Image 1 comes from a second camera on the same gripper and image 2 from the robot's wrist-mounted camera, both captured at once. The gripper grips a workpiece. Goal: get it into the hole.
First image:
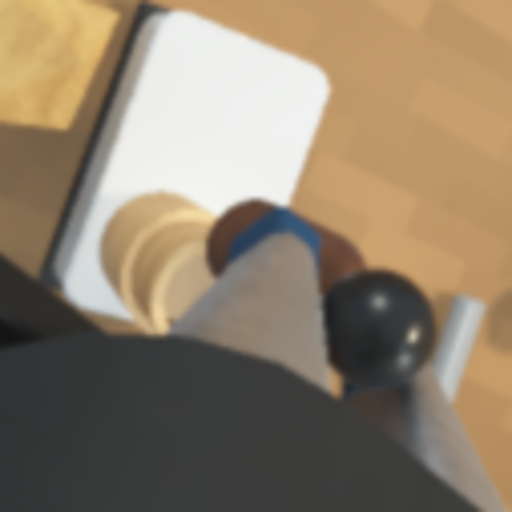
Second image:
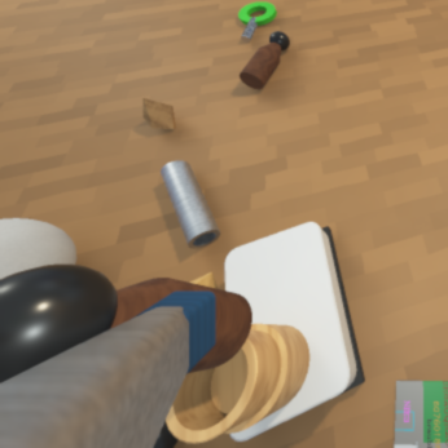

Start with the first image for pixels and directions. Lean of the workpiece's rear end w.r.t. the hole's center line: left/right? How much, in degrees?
Right, 1 degree
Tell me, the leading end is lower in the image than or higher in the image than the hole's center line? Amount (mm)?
Higher, 10.2 mm
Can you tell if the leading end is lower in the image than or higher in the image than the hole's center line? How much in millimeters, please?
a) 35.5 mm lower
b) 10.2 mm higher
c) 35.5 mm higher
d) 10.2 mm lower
b
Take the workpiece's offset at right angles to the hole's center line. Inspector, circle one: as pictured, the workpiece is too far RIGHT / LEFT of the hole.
Right
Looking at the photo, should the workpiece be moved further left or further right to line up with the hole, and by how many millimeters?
Further left, 7.3 mm
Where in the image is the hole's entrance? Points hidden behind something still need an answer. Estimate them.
(212, 299)
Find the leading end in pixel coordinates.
(251, 245)
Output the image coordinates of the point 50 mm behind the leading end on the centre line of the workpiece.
(373, 326)
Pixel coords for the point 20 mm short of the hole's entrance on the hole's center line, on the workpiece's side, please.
(246, 331)
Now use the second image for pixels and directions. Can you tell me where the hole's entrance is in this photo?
(211, 382)
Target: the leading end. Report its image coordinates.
(219, 328)
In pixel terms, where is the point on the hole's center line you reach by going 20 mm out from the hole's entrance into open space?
(158, 396)
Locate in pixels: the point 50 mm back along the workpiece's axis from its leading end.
(42, 325)
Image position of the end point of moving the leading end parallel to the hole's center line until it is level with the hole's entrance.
(222, 328)
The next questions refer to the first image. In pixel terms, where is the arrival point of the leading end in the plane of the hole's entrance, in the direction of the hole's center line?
(248, 243)
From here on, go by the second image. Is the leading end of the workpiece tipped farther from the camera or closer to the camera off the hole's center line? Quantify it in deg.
Farther, 1 degree
